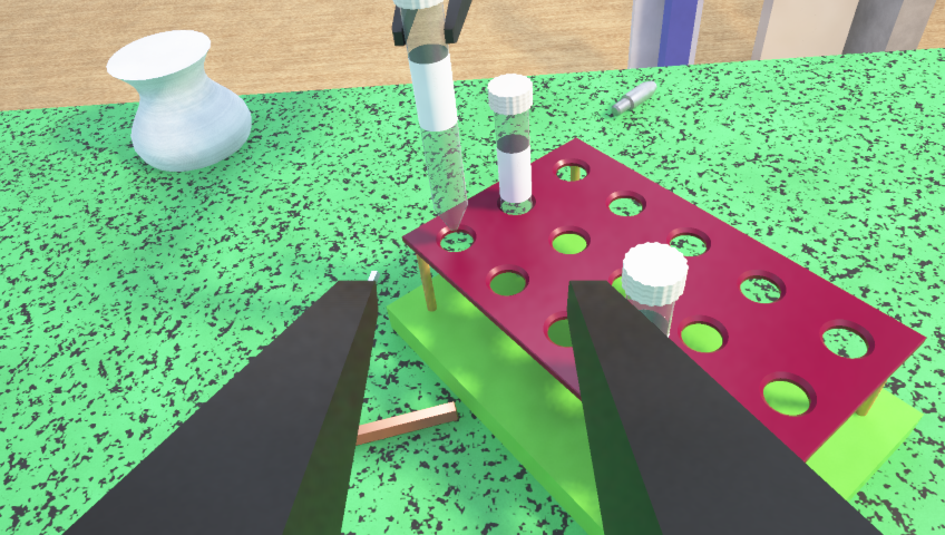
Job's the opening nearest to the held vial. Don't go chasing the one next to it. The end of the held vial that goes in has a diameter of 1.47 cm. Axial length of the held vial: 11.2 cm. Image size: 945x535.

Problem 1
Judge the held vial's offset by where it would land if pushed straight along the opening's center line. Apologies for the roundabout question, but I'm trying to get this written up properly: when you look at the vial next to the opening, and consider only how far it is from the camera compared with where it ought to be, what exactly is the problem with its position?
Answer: It's too close to the camera
